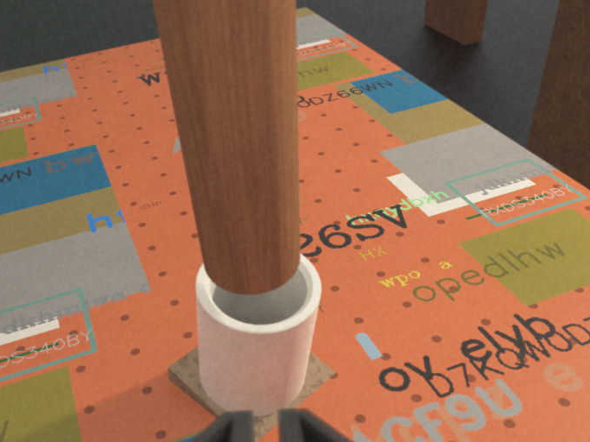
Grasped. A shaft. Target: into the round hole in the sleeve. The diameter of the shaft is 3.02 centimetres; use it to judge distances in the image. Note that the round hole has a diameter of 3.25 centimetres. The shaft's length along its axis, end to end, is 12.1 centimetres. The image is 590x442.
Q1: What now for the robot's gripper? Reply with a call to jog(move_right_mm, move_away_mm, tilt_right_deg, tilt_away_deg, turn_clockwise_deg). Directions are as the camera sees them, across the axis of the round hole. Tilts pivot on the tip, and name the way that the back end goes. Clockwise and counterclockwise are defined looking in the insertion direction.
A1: jog(2.7, 1.2, 6, 1, 0)
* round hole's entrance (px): [258, 283]
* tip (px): [251, 258]
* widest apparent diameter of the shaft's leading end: 97 px
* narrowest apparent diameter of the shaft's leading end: 69 px
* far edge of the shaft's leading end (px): [254, 224]
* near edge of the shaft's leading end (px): [249, 294]
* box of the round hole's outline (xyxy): [209, 248, 307, 321]
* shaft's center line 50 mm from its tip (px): [237, 117]
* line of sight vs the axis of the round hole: 42 degrees
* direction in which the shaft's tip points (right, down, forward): [0.07, 0.63, 0.77]
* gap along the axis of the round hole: 13 mm
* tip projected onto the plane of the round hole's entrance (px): [250, 285]
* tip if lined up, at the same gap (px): [260, 255]
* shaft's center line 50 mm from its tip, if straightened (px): [259, 116]
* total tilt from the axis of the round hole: 6 degrees
